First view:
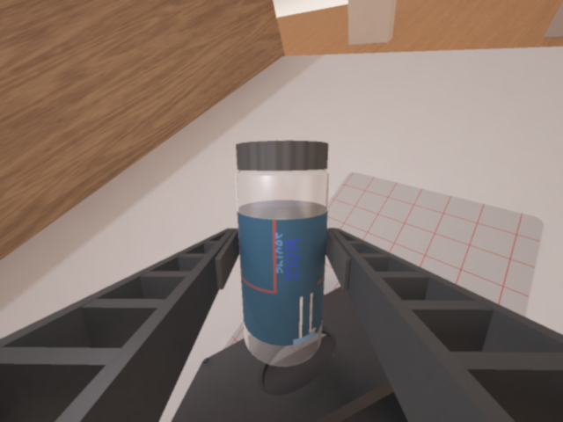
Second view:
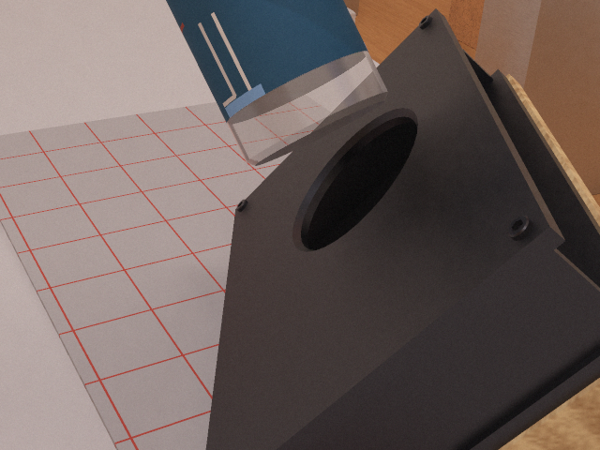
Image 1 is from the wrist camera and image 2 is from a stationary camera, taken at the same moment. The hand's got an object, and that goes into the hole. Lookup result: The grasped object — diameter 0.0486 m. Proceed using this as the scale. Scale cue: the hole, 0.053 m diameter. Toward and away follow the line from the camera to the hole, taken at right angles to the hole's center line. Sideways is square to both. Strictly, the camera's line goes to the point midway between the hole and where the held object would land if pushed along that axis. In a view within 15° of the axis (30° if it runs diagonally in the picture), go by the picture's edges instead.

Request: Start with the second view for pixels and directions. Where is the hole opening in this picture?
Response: (352, 178)
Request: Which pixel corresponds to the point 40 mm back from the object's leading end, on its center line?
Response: (262, 16)
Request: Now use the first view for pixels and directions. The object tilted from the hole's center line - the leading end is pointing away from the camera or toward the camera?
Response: away
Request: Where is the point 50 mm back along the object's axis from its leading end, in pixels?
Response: (282, 262)
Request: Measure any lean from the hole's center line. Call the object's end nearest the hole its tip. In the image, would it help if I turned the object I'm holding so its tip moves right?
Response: Yes
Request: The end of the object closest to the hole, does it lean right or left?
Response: It leans left.
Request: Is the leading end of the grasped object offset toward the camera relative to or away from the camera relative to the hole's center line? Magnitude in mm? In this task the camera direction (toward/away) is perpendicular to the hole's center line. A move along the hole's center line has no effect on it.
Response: toward, 4.4 mm
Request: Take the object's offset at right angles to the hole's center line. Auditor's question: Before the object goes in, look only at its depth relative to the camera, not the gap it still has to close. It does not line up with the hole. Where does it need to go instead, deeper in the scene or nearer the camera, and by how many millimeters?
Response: Deeper in the scene, 4.4 mm
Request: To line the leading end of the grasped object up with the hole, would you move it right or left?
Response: right
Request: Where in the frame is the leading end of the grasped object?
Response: (282, 333)
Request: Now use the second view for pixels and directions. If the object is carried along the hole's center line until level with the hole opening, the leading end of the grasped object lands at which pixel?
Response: (362, 169)
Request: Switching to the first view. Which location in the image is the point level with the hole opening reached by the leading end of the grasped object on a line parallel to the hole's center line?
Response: (296, 359)
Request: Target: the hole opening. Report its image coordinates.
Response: (296, 354)
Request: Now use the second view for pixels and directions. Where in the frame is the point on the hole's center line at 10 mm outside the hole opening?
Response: (329, 159)
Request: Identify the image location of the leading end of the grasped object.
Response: (319, 133)
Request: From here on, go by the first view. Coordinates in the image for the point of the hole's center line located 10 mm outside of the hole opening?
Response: (289, 340)
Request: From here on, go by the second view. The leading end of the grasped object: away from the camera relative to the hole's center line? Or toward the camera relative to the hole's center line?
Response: toward
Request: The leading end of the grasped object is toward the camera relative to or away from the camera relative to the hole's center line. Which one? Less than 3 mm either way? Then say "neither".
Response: neither
